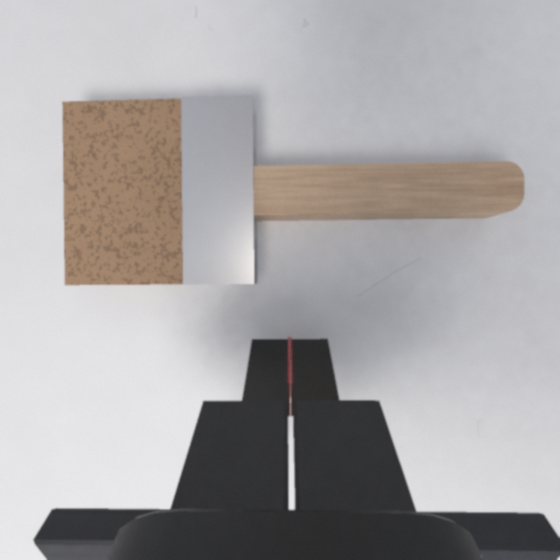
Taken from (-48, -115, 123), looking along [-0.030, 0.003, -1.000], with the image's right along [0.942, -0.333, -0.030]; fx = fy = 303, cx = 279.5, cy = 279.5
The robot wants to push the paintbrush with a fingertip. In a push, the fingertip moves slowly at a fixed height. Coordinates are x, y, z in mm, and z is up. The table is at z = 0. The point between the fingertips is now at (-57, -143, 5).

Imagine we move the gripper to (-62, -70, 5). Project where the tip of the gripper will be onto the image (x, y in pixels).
(216, 179)

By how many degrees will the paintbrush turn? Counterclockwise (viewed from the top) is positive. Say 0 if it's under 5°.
-15
